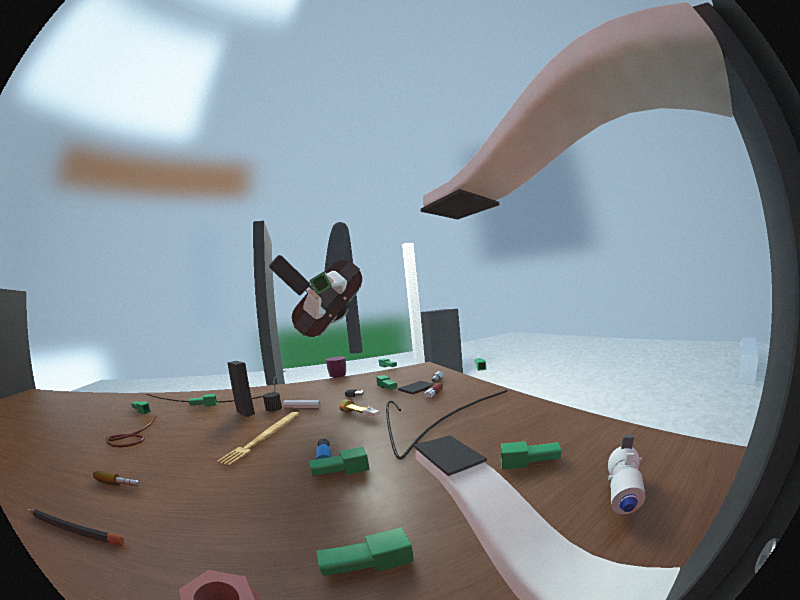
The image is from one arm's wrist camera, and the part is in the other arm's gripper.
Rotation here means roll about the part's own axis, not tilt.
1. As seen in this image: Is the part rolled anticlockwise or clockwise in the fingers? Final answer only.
clockwise
